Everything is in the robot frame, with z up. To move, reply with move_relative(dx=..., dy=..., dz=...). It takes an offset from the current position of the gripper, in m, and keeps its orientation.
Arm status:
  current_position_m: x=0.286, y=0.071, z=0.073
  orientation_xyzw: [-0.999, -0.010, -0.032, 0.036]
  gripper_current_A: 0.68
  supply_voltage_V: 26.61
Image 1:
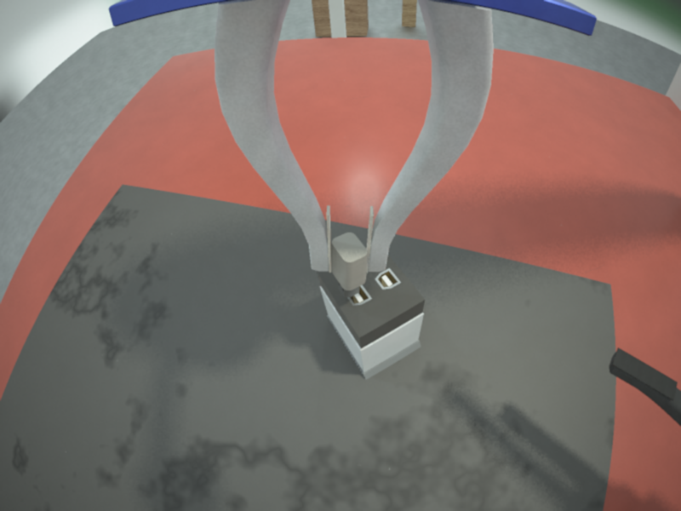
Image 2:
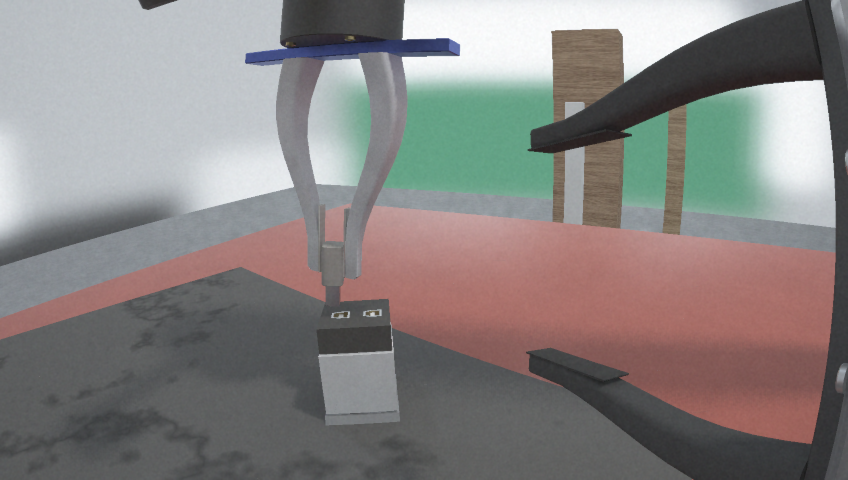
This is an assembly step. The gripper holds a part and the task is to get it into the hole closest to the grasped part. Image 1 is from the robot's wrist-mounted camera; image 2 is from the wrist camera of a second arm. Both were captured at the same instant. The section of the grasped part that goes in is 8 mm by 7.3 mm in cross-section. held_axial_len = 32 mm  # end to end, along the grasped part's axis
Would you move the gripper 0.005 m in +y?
move_relative(dx=0.000, dy=0.005, dz=0.000)
